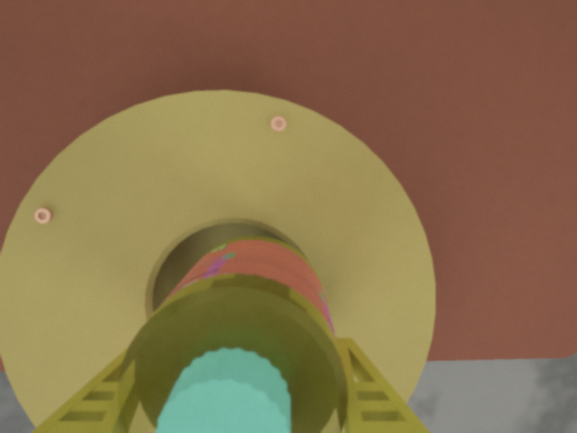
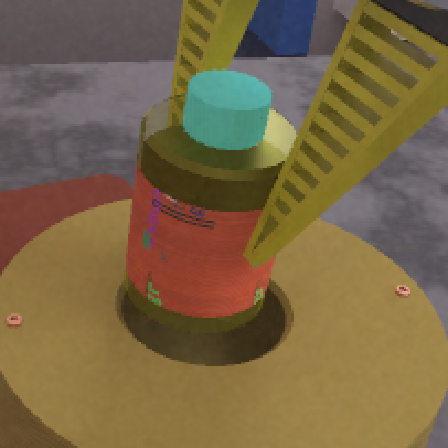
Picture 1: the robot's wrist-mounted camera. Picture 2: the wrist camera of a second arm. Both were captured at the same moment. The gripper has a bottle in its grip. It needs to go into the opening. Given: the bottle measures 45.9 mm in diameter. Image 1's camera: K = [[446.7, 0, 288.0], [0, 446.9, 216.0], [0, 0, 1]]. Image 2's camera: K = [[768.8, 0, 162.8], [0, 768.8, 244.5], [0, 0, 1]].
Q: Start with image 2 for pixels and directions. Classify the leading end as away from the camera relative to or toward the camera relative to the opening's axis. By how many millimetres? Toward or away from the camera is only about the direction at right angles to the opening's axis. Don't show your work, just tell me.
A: away, 5.6 mm
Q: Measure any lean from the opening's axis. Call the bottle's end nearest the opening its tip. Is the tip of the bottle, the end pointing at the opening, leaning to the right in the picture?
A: No
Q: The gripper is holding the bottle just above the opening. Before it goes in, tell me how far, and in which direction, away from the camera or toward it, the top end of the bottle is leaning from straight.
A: 5 degrees, toward the camera
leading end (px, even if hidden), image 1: (254, 303)
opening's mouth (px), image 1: (233, 303)
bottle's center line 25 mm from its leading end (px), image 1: (247, 333)
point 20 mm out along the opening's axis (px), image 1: (231, 325)
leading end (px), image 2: (193, 287)
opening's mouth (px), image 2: (204, 305)
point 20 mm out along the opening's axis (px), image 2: (210, 253)
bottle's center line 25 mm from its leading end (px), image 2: (204, 227)
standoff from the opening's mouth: 2.2 mm
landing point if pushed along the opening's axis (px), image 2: (193, 293)
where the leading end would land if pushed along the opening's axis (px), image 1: (254, 301)
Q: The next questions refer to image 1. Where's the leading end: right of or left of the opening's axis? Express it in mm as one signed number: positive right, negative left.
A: 7.0
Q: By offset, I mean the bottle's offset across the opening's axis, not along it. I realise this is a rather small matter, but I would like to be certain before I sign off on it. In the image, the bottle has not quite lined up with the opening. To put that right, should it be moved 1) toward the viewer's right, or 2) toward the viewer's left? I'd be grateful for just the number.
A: 2
